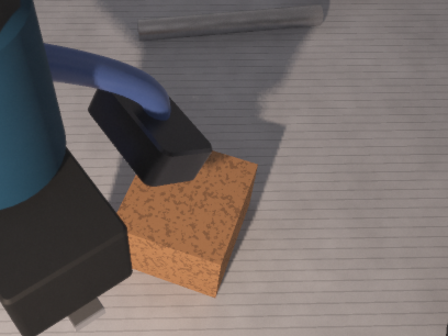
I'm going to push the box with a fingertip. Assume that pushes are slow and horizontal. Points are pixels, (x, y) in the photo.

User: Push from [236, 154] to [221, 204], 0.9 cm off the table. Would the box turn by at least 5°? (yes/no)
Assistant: yes
